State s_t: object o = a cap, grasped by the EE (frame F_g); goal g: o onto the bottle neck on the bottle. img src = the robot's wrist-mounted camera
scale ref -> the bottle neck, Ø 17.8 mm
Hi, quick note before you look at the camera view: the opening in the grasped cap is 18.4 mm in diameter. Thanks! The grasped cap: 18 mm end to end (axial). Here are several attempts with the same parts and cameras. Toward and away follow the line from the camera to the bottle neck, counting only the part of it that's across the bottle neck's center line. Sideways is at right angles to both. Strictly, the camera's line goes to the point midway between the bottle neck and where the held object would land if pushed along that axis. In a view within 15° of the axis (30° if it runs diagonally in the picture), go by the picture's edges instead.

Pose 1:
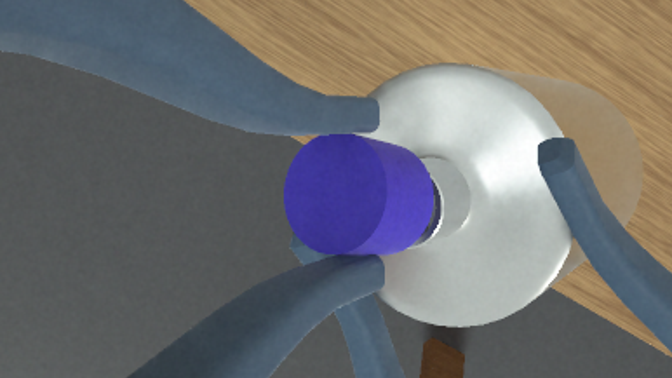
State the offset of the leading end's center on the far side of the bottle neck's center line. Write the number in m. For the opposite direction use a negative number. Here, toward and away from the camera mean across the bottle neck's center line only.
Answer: -0.0006
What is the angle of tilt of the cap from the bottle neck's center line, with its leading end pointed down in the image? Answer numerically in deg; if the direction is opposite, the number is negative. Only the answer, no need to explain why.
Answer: 9
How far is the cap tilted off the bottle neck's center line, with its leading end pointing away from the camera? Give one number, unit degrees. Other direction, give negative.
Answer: -2
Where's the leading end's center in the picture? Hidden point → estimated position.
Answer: (383, 199)
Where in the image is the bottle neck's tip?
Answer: (401, 205)
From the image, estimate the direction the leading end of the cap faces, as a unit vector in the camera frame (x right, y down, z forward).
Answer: [0.57, 0.09, 0.81]

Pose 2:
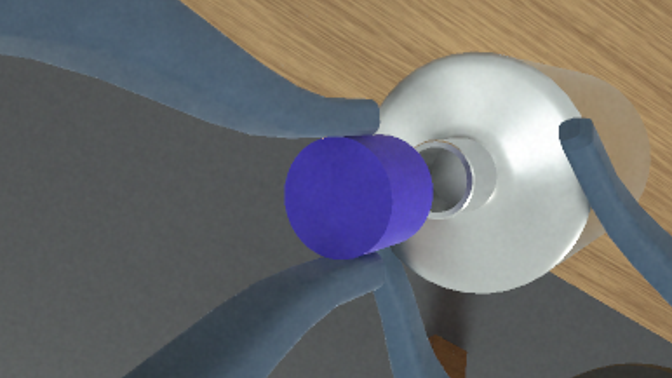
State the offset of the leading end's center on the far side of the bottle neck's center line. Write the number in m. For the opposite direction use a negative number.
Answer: 0.0000
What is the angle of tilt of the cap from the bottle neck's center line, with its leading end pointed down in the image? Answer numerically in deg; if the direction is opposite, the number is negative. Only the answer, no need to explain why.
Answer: 0
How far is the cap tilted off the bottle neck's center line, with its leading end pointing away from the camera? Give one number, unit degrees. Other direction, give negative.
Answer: 0
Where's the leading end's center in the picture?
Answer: (381, 189)
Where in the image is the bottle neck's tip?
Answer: (435, 179)
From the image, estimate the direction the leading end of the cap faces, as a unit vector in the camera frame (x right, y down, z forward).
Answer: [0.52, -0.07, 0.85]

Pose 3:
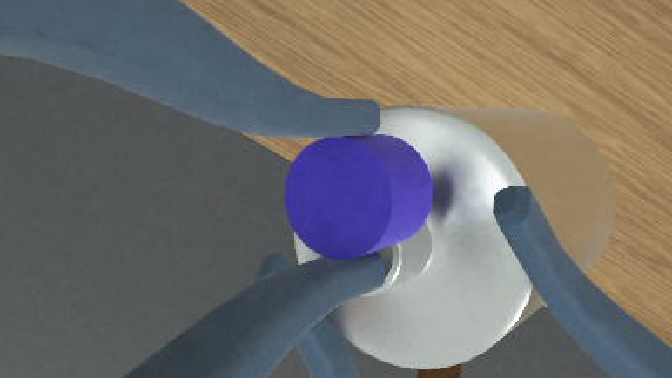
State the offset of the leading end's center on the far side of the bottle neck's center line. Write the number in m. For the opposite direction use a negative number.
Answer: -0.0096
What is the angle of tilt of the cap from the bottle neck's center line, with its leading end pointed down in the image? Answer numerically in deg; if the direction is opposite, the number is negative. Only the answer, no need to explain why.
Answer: 0
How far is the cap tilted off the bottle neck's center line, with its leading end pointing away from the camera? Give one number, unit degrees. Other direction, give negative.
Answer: 0
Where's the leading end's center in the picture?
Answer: (381, 189)
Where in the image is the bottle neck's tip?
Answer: (360, 252)
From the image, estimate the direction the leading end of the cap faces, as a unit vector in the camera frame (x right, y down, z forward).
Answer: [0.52, -0.07, 0.85]

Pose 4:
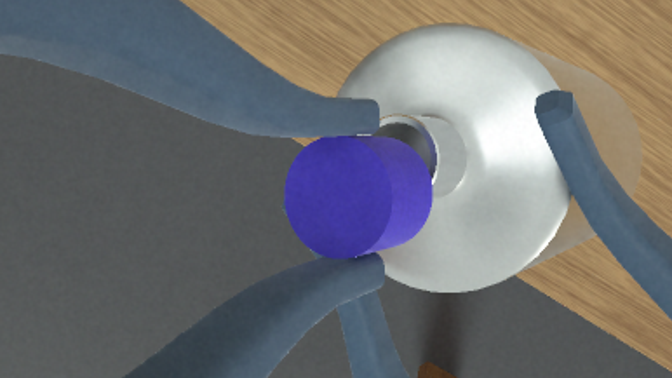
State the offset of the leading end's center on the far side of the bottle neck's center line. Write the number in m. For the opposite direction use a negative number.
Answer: 0.0012
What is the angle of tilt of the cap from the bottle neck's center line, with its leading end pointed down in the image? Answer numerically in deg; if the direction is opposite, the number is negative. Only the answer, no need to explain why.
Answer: 0
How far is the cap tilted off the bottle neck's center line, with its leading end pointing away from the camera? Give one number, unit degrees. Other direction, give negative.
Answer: 0
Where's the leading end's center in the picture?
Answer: (381, 192)
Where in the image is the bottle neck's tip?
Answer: (396, 159)
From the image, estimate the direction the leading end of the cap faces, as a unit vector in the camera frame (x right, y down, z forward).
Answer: [0.52, -0.03, 0.85]

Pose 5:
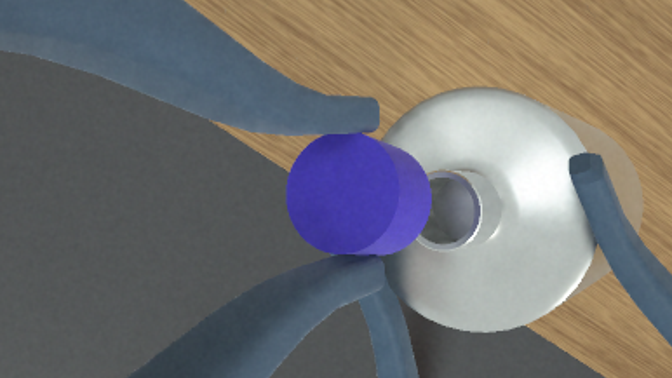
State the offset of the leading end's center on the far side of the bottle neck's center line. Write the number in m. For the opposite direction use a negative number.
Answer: 0.0040
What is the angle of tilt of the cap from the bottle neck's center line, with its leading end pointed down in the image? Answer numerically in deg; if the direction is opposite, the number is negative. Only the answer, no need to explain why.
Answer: 5
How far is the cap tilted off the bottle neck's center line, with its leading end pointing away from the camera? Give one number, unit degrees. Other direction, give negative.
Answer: 3
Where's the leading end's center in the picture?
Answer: (378, 199)
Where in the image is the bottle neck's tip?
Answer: (441, 210)
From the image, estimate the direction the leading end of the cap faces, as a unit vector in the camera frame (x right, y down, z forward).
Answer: [0.45, 0.10, 0.89]

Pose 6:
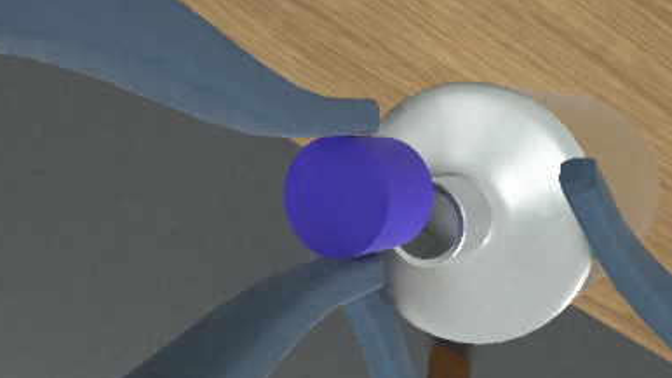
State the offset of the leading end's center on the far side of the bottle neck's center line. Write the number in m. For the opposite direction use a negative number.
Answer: 0.0017
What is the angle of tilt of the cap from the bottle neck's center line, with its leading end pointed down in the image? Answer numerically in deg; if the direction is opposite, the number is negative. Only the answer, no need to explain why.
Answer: 2
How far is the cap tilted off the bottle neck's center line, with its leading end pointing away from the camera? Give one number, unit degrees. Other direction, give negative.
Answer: -1
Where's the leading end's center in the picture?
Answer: (382, 192)
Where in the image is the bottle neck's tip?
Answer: (423, 223)
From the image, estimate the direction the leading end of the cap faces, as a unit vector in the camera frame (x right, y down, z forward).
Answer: [0.55, -0.02, 0.83]

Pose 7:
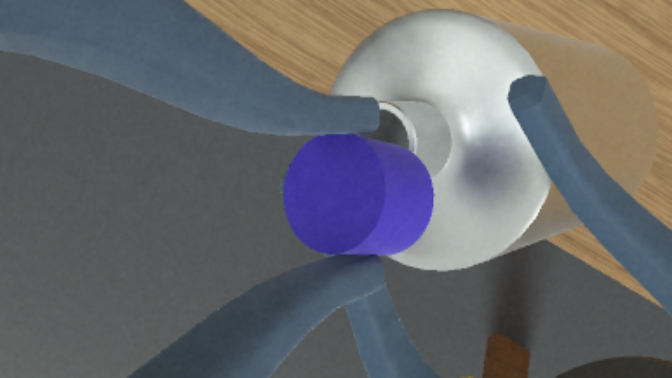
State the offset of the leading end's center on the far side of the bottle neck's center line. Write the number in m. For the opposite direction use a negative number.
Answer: -0.0057
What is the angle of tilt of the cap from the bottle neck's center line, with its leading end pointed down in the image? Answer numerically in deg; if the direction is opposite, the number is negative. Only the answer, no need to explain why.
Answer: 9
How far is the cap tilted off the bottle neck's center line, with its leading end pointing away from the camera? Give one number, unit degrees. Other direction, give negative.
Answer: 2
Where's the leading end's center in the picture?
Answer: (384, 199)
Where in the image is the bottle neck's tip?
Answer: (377, 144)
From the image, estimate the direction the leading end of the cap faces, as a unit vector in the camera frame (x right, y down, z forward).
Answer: [0.59, 0.10, 0.80]

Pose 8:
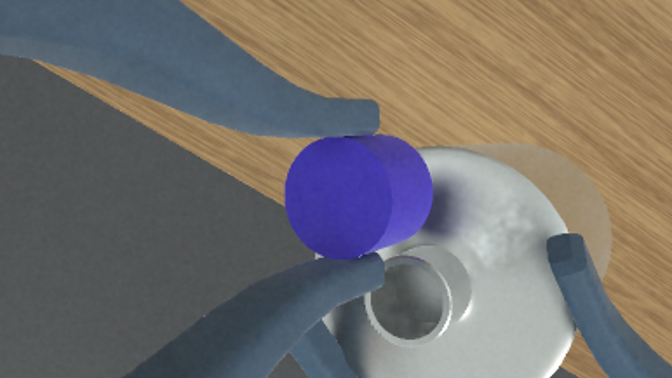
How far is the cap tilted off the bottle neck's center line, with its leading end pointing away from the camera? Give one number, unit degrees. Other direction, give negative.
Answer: -6
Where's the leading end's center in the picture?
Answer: (381, 189)
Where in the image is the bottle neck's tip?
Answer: (406, 301)
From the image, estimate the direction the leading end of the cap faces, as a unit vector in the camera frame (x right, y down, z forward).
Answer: [0.52, -0.07, 0.85]
